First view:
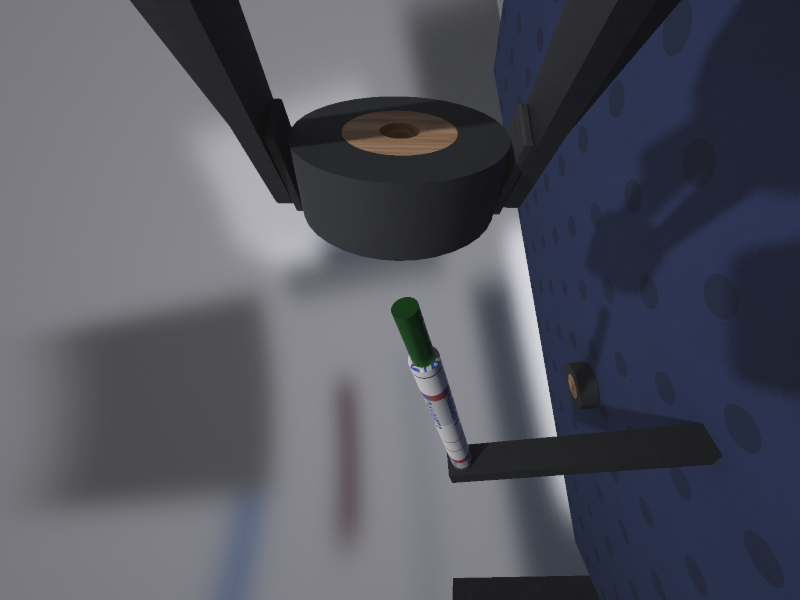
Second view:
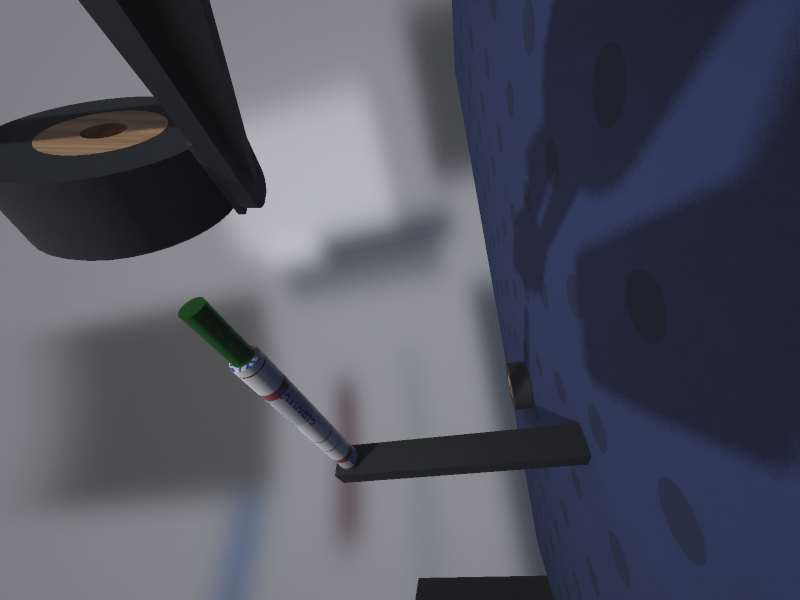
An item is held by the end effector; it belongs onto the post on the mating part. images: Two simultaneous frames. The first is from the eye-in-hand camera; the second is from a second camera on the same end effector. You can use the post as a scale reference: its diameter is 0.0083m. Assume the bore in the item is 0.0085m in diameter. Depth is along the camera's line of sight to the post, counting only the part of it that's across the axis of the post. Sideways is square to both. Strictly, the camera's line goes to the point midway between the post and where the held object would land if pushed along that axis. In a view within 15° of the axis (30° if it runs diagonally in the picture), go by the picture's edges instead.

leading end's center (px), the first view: (398, 203)
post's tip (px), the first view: (404, 307)
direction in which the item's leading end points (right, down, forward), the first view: [-0.02, 0.69, 0.72]
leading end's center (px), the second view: (146, 203)
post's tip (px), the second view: (191, 307)
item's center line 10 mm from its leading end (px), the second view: (122, 163)
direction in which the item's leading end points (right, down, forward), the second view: [-0.02, 0.69, 0.72]
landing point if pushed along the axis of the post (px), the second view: (218, 284)
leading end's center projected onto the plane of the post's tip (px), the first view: (422, 284)

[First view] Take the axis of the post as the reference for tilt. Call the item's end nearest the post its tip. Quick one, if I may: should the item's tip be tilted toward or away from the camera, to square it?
Toward

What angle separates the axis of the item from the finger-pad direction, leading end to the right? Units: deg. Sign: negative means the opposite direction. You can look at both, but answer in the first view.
0.0

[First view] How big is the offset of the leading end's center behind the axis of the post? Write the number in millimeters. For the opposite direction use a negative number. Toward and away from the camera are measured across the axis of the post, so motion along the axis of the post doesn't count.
+7

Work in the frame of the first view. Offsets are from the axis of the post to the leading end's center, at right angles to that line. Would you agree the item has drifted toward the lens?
No

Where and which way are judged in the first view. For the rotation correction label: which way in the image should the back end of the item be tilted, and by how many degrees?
Left, 15.4°

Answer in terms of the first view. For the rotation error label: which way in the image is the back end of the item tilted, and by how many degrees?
Right, 15.4°
